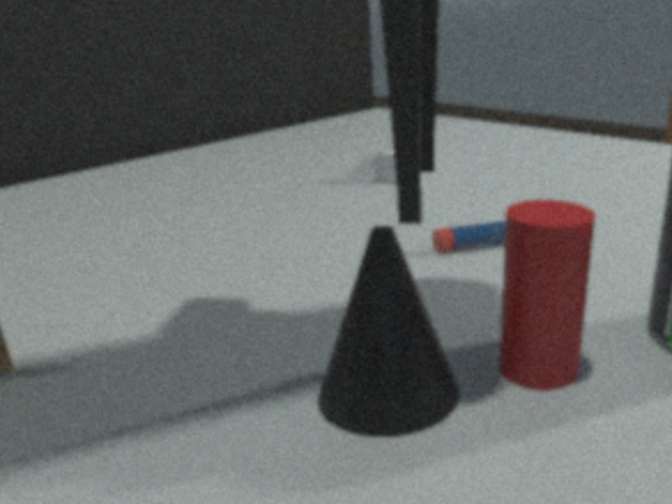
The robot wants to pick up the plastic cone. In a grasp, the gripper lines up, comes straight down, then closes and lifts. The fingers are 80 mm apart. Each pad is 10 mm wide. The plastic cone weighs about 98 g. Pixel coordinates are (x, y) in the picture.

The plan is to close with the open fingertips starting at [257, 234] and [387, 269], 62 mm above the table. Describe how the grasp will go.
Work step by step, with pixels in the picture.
Way in: a finger hits the plastic cone at [386, 231].
Answer: A finger hits the plastic cone on the way in.
